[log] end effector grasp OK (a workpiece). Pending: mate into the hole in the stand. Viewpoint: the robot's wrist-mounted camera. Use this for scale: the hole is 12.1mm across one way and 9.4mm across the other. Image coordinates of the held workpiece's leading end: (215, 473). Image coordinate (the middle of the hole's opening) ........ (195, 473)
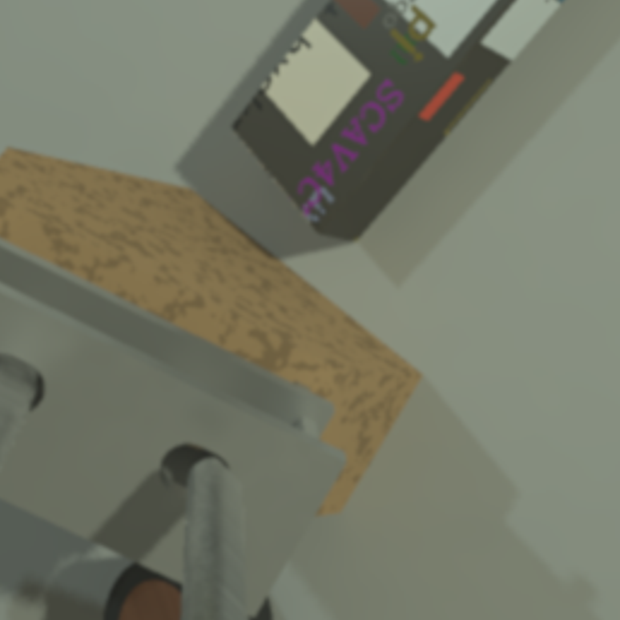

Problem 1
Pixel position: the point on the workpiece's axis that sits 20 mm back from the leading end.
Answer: (215, 543)

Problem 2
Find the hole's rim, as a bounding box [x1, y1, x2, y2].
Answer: [159, 443, 230, 503]

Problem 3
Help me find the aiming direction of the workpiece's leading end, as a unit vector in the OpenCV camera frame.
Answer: [-0.02, -0.20, 0.98]

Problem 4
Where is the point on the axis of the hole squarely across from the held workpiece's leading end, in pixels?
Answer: (194, 505)

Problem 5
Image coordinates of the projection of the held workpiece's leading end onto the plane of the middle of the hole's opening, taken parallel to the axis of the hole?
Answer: (215, 442)

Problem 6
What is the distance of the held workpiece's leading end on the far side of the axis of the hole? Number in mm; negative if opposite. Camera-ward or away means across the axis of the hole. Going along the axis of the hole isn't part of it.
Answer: -5.5

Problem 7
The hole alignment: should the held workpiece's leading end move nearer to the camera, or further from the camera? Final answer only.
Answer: Further

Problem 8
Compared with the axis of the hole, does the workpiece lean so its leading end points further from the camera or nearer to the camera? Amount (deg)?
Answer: 0.0°

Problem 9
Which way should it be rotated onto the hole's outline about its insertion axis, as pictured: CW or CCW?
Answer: CCW

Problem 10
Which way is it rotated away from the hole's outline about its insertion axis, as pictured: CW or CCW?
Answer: CW
